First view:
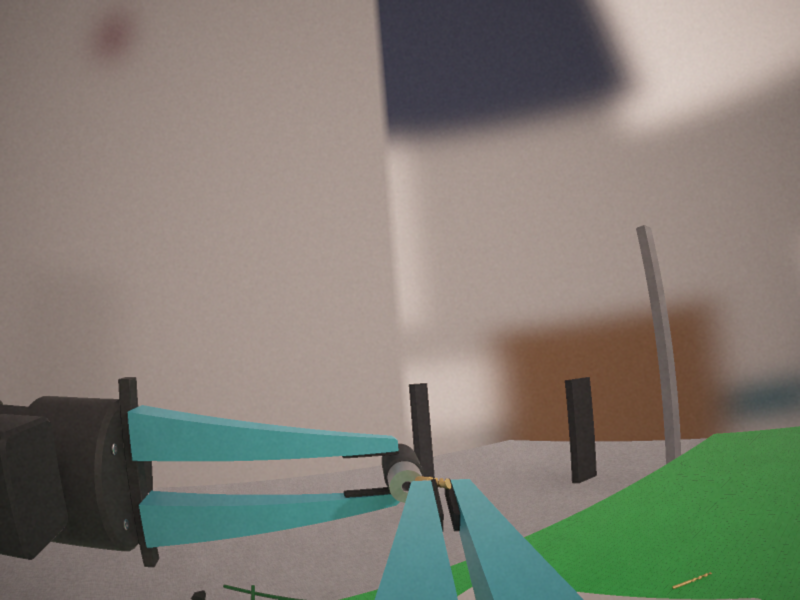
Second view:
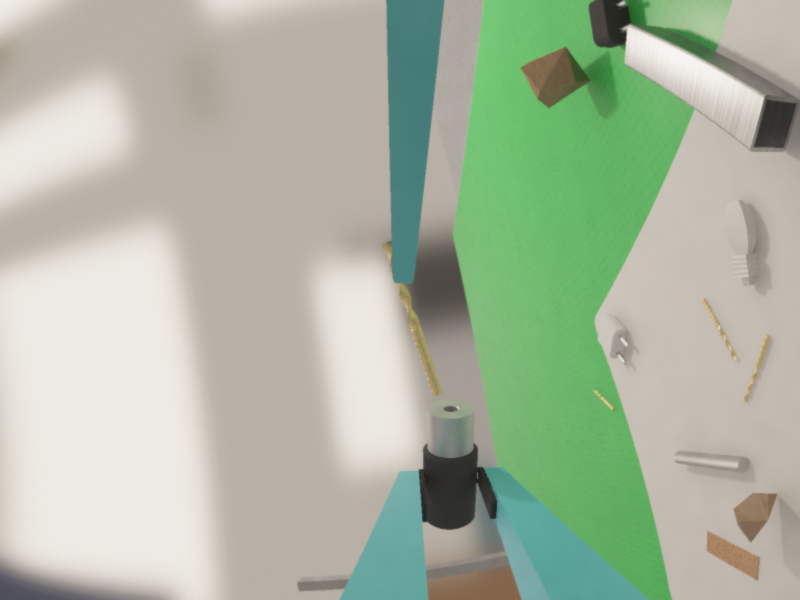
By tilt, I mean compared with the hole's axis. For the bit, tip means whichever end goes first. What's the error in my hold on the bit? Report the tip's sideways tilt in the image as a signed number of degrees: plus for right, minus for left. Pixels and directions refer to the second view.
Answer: 17°

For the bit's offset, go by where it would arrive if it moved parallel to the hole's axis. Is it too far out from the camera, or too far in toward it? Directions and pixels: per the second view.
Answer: Too far out from the camera, 4.1 mm.

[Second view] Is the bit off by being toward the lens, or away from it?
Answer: Away from the lens, 4.1 mm.

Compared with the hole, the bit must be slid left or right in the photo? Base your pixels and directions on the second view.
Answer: Right

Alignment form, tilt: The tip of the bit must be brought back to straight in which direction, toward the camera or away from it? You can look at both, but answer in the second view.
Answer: The tip must be brought back 2° away from the camera.

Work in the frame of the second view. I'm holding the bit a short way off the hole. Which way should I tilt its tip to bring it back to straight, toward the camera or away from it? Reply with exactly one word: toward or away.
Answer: away
